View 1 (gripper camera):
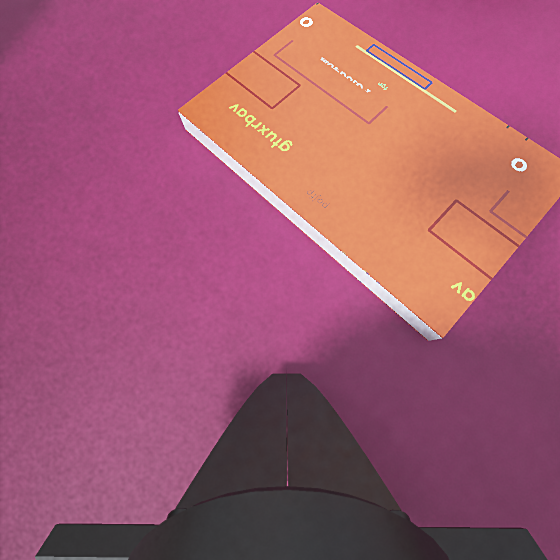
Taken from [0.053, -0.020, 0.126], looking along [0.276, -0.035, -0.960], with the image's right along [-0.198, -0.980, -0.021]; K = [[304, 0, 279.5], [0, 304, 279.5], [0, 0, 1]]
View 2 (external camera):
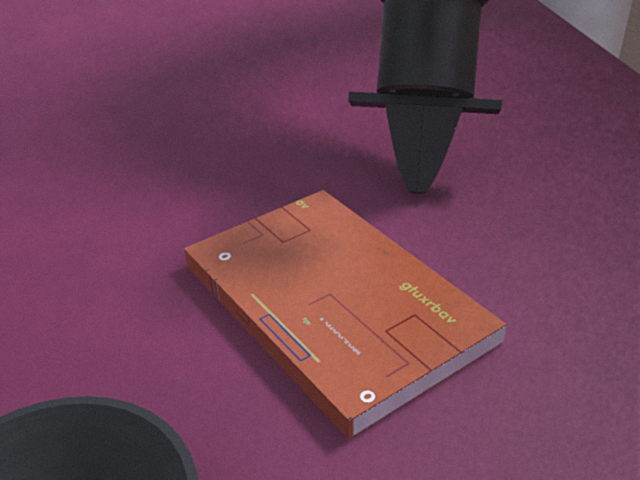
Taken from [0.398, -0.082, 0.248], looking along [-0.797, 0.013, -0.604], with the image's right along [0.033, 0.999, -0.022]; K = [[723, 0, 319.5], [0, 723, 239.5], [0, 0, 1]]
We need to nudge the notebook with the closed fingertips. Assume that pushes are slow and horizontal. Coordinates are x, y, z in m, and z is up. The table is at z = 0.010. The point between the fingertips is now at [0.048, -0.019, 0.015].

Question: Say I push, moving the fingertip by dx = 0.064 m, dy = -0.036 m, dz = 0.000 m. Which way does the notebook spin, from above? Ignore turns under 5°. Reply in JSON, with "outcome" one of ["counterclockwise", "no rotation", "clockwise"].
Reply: {"outcome": "no rotation"}

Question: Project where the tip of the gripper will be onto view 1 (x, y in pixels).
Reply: [341, 202]
